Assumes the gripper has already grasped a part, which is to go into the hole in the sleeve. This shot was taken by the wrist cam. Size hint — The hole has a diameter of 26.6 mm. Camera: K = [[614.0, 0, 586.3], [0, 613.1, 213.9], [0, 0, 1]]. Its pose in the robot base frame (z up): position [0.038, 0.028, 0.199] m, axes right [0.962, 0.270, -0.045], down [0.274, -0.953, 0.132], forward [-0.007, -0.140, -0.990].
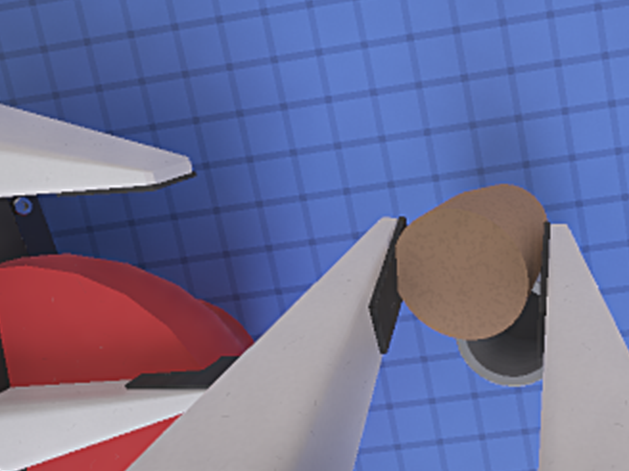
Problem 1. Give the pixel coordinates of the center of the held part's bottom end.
[507, 224]

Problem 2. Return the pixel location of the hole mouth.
[511, 331]

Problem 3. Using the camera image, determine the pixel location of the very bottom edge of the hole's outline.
[512, 376]

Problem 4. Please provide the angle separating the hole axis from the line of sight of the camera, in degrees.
21

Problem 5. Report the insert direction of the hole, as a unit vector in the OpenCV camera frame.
[0.05, -0.13, 0.99]

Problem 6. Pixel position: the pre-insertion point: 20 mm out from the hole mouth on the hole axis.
[498, 357]

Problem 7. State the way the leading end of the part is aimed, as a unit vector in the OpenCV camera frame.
[0.18, -0.31, 0.93]

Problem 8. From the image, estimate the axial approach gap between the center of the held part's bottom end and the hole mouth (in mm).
20.3

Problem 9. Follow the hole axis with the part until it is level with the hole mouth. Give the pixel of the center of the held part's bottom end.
[520, 213]

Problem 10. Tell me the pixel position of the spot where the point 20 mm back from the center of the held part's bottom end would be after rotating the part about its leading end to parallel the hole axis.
[491, 238]

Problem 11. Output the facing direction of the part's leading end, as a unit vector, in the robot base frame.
[0.08, 0.21, -0.97]

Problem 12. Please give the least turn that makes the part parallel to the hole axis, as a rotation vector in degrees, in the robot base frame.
[-12, 5, 0]

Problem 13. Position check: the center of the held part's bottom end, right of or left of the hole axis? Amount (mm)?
3.0 mm right

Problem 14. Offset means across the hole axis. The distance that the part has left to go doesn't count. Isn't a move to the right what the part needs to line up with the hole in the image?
No

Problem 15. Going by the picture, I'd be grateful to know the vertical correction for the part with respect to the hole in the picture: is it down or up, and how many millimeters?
Down, 33.6 mm

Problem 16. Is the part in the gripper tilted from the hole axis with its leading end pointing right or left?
right

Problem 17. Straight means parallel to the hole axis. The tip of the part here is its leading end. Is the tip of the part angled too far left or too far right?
Too far right

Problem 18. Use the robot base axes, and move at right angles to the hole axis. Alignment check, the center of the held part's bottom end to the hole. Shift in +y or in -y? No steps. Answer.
-y

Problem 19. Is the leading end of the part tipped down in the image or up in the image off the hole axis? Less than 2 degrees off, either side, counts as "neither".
up

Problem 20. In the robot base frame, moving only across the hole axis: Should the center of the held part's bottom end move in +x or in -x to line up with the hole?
+x

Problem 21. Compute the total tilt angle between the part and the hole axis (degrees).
13
